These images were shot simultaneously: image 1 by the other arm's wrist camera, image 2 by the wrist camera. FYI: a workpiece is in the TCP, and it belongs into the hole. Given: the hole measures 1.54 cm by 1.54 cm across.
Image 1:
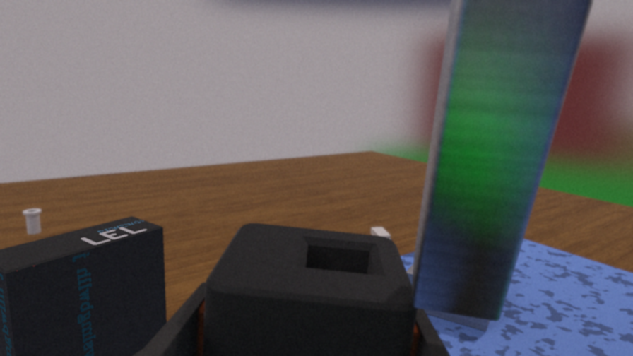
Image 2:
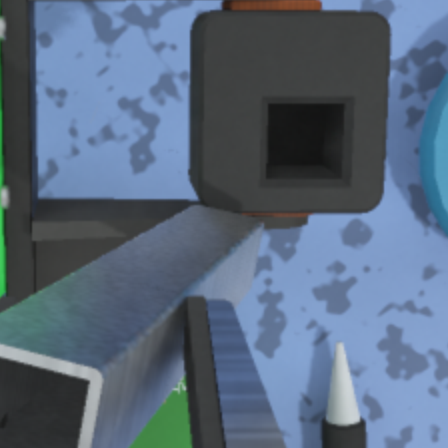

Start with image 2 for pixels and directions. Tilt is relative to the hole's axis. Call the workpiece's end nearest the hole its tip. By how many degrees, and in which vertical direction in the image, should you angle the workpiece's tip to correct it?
4.3° up
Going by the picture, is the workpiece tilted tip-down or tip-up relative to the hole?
tip-down
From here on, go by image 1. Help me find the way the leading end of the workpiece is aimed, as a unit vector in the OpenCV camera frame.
[-0.01, 0.88, 0.48]
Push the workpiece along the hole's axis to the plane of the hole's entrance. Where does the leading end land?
x=450, y=300
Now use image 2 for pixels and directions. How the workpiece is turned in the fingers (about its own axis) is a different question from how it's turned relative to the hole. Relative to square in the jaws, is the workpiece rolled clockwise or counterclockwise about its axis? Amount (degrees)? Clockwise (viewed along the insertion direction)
10.5 degrees clockwise
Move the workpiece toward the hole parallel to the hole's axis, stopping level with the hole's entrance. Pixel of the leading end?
x=219, y=244
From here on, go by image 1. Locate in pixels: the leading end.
x=453, y=284
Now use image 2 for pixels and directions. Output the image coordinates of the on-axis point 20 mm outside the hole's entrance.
x=328, y=157
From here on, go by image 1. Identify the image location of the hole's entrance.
x=340, y=254
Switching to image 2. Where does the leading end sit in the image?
x=221, y=247
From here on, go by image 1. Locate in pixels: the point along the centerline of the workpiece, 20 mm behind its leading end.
x=472, y=193
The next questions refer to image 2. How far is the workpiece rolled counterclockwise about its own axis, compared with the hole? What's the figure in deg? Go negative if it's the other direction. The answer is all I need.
-9.9
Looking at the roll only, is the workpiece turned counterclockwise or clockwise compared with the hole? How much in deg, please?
9.9 degrees clockwise
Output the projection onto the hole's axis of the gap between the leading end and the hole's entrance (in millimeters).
3.3
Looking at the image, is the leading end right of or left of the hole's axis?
Left
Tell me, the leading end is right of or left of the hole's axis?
Left
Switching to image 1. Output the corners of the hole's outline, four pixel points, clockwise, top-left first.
x=308, y=238, x=370, y=245, x=376, y=272, x=304, y=264
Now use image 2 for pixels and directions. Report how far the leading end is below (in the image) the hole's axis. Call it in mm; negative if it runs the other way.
20.7
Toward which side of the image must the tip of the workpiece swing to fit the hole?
Left
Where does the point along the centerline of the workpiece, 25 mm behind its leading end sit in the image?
x=196, y=268
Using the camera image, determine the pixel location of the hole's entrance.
x=306, y=142
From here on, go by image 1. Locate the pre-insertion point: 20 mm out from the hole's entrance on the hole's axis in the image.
x=350, y=169
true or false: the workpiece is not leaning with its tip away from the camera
false
